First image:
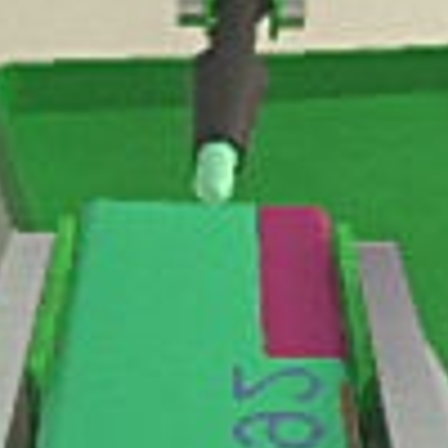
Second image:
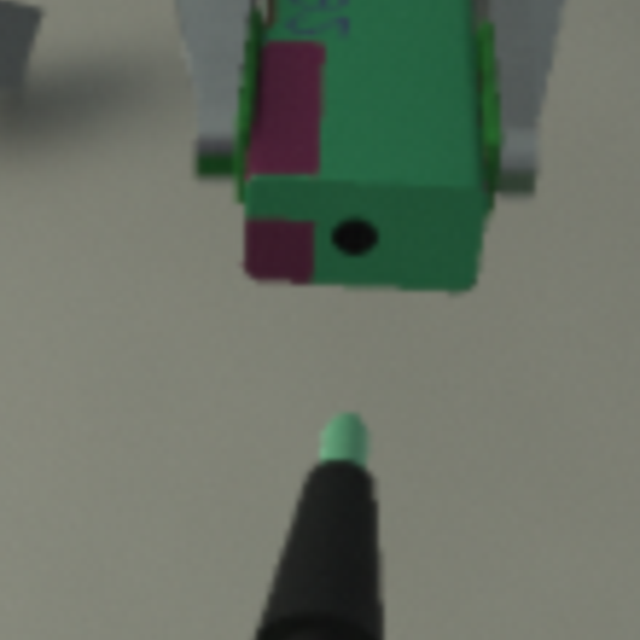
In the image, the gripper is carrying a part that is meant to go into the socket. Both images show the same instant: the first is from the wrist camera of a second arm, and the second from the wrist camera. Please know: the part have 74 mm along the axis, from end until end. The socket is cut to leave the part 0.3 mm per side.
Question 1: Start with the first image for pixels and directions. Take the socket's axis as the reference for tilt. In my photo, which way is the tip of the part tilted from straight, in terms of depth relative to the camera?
Away from the camera
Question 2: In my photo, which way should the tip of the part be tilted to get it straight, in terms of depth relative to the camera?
Toward the camera
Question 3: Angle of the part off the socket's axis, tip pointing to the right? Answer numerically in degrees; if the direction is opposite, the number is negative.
-4.0
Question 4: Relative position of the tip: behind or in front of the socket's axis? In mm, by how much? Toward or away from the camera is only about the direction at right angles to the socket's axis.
behind, 4.7 mm
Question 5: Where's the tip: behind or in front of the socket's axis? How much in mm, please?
behind, 4.7 mm
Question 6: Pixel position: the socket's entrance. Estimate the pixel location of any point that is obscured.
(211, 264)
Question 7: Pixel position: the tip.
(212, 196)
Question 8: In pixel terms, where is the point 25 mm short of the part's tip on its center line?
(226, 94)
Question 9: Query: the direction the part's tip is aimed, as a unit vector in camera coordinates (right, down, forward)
[-0.04, 0.36, -0.93]
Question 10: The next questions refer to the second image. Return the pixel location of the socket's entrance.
(354, 237)
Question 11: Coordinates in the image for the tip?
(348, 421)
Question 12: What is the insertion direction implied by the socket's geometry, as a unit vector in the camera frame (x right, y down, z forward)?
[0.02, -0.71, 0.70]
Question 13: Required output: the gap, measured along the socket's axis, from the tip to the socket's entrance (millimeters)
22.3 mm
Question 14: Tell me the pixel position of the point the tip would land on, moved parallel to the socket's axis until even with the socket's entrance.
(352, 271)
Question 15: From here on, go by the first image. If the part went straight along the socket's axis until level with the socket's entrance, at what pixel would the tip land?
(210, 301)
